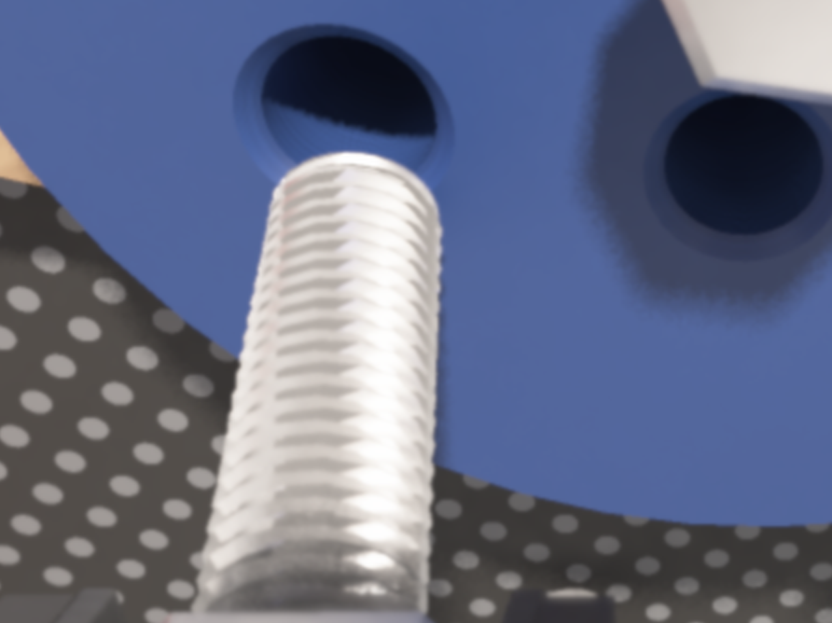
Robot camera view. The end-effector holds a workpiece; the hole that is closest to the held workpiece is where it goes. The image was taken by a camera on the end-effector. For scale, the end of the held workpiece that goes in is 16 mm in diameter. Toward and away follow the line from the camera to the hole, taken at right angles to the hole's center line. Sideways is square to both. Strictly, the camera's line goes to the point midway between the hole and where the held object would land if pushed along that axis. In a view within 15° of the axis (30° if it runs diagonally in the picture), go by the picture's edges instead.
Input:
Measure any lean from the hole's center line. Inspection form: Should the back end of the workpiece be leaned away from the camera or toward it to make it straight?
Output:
The back end should be leaned 3° toward the camera.
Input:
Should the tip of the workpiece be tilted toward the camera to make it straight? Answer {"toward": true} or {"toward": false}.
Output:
{"toward": false}
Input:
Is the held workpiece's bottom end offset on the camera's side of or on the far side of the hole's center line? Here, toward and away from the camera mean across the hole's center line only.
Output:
far side
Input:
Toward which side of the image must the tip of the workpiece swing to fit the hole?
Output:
Right
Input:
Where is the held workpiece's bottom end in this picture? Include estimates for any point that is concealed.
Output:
(357, 214)
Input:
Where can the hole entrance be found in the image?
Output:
(345, 124)
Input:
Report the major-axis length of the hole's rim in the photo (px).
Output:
185
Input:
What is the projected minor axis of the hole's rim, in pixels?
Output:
146
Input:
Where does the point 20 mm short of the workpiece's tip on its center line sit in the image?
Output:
(342, 355)
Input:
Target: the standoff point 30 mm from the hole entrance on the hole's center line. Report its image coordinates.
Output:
(258, 302)
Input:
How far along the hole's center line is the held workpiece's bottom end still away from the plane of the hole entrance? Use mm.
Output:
2.8 mm
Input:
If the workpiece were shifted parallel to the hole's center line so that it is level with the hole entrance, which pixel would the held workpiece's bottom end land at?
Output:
(363, 200)
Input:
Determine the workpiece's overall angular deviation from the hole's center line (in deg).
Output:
10
